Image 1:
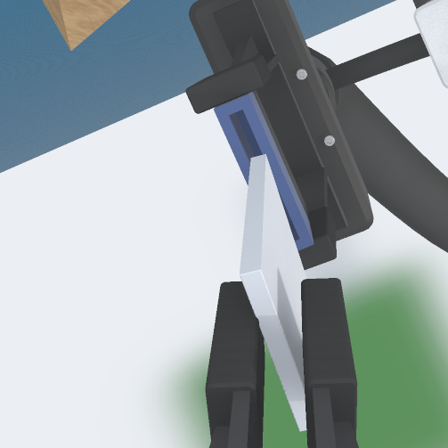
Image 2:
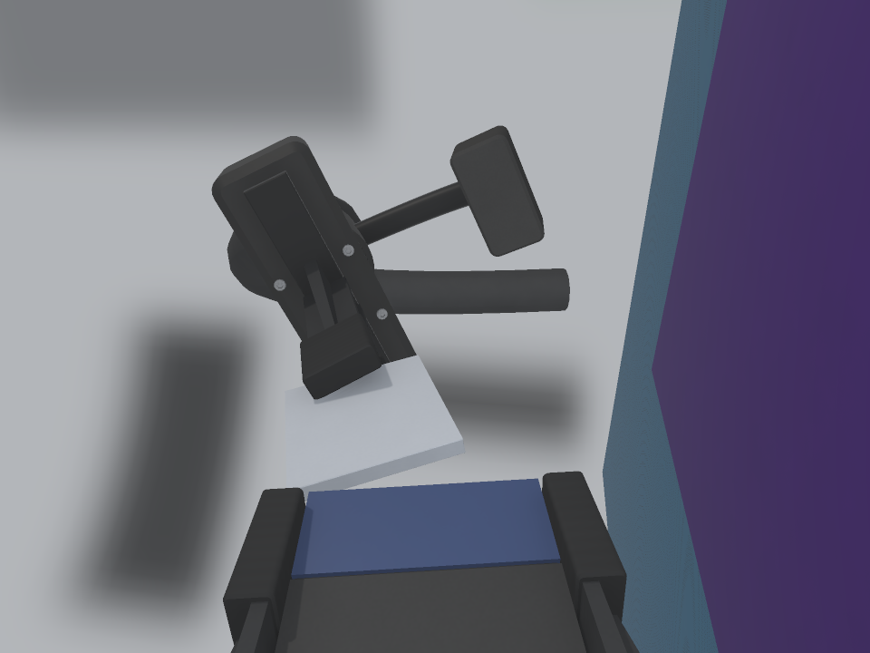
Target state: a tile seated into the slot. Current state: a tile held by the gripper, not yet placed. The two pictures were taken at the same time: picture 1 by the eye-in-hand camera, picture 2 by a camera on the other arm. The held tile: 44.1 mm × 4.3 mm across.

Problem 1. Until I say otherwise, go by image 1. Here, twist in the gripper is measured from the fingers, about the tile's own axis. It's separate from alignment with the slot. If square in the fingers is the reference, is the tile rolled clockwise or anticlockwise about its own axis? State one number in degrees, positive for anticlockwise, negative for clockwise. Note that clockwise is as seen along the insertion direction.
14
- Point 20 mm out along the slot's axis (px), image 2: (423, 446)

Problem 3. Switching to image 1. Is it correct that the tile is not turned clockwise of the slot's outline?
No

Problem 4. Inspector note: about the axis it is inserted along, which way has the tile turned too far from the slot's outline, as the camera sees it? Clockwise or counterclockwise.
clockwise
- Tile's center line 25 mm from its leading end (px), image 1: (281, 275)
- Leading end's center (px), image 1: (280, 221)
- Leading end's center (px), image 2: (378, 471)

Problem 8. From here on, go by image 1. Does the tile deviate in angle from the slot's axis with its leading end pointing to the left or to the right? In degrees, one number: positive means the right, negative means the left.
1

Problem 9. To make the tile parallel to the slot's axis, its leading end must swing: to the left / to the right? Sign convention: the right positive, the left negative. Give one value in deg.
-1
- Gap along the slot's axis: 11.1 mm

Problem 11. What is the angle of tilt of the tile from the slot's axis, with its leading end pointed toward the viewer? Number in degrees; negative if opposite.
13
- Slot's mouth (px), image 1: (264, 178)
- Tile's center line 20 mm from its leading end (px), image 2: (367, 429)
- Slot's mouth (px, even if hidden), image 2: (425, 503)
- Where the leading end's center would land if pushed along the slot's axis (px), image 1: (279, 209)
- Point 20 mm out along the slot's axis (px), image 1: (264, 196)

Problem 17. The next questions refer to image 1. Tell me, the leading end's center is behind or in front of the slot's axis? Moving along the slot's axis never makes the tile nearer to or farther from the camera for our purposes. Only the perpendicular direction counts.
Behind

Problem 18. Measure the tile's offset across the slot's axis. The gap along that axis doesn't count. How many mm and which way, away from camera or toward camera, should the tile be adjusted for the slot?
10.0 mm toward the camera.
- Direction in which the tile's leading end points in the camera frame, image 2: [0.24, 0.36, -0.90]
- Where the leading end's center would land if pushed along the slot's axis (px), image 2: (376, 505)

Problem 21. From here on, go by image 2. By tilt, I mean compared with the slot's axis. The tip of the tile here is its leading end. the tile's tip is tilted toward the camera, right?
yes

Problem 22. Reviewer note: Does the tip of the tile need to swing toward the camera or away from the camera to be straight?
The tip needs to swing 7° away from the camera.
